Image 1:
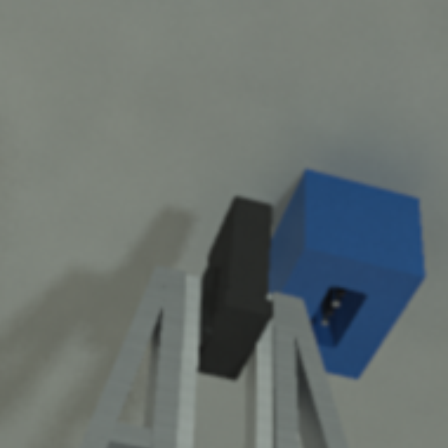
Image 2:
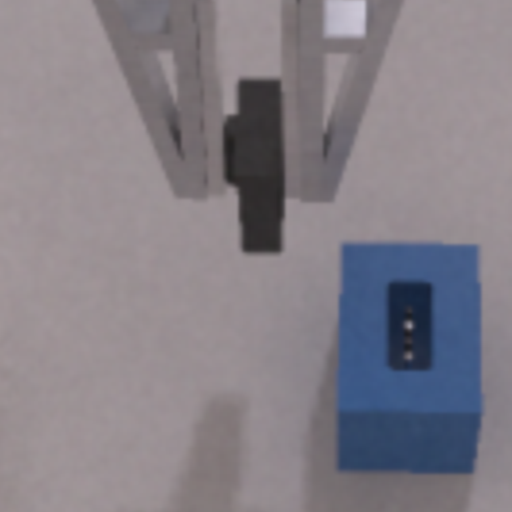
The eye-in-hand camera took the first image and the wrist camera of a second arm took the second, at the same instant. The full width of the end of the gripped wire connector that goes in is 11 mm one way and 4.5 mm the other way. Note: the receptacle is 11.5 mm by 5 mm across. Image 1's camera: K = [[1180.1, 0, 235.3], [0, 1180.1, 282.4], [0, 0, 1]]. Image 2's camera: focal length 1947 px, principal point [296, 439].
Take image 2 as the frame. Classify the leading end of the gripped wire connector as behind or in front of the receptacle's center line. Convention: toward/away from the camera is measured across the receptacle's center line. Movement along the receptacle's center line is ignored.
behind
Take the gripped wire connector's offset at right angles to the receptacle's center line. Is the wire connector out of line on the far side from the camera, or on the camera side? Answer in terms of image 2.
On the far side from the camera, 13 mm.
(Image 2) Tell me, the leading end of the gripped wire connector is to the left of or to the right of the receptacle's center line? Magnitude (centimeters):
1.6 cm left
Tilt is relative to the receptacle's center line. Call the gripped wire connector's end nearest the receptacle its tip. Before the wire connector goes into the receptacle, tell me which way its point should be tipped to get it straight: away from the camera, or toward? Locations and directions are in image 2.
Toward
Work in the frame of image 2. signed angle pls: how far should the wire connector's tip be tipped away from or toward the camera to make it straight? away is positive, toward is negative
-3°
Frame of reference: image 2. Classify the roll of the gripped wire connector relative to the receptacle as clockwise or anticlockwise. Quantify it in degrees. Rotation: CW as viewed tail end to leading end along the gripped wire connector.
0 degrees
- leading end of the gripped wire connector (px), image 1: [239, 229]
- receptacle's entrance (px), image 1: [333, 318]
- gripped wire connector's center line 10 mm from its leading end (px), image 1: [234, 298]
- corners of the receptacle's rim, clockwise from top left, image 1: [330, 285], [368, 294], [335, 348], [299, 340]
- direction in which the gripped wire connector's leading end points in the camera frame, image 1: [0.06, -0.78, 0.63]
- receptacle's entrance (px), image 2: [409, 325]
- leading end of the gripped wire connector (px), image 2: [263, 213]
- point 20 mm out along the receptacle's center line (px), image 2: [417, 215]
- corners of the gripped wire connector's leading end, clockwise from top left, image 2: [245, 171], [285, 172], [282, 255], [241, 254]
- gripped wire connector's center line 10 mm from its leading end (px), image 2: [261, 160]
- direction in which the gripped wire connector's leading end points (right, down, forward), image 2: [0.01, 0.45, 0.89]
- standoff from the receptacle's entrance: 0.2 cm
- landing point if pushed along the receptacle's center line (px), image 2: [264, 223]
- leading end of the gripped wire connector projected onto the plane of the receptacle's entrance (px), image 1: [240, 216]
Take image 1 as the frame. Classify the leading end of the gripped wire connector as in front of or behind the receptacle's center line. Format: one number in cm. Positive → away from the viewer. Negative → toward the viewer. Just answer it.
-1.8
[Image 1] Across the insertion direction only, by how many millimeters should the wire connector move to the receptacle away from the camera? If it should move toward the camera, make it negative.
+18 mm
